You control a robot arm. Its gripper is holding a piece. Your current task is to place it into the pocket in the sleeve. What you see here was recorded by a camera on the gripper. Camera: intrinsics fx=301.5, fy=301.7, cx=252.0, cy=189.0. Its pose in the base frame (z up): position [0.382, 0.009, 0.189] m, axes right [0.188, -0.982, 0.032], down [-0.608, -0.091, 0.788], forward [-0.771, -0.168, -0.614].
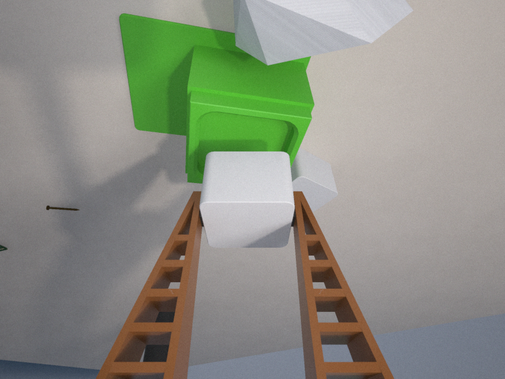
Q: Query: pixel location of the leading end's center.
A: [248, 178]
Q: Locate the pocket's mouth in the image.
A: [243, 154]
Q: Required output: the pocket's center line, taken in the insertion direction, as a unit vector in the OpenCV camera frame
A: [-0.03, -0.79, 0.61]
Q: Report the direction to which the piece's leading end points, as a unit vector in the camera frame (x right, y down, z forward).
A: [0.00, -0.78, 0.62]
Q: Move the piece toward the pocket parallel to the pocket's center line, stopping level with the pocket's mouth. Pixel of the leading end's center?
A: [247, 160]
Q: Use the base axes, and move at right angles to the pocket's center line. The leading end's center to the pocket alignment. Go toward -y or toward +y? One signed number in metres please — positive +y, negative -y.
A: 0.0035
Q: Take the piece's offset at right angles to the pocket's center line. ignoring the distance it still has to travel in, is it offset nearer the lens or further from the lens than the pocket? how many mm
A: further from the lens, 5.5 mm
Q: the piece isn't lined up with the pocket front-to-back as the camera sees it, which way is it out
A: back, away from the camera
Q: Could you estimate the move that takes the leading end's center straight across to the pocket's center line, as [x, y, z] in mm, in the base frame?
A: [4.9, 3.5, 0.0]
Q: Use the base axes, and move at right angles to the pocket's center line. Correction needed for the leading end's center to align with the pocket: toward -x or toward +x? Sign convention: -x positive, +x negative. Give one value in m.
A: -0.0049
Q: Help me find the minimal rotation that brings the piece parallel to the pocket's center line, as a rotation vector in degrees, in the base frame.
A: [2, 0, 0]
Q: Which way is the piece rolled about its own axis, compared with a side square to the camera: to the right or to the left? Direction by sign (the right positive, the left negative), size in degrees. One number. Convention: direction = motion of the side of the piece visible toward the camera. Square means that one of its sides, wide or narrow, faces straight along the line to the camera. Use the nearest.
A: -1
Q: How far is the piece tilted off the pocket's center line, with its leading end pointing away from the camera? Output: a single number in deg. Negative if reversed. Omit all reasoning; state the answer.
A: 0
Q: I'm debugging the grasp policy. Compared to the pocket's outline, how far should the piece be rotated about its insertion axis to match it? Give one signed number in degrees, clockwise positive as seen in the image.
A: 11°
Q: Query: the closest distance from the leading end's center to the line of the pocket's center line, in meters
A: 0.0060 m
